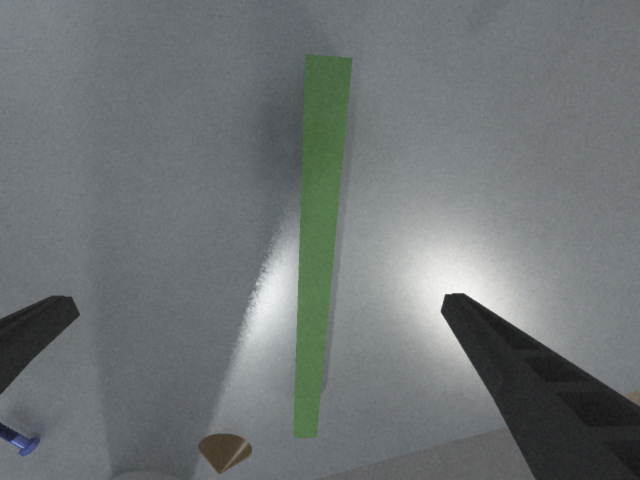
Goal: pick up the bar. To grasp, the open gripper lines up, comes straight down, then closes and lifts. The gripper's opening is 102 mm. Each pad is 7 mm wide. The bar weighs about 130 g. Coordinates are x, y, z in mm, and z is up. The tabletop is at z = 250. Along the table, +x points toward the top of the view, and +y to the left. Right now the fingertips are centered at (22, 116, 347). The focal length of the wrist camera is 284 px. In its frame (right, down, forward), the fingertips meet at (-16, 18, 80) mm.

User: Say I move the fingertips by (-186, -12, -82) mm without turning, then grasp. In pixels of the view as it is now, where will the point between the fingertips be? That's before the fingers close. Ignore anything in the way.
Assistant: (312, 418)

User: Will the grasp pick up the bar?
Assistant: Yes.

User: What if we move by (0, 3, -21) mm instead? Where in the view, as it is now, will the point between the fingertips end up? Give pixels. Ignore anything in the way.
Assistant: (263, 265)

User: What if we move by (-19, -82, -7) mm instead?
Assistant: (513, 331)
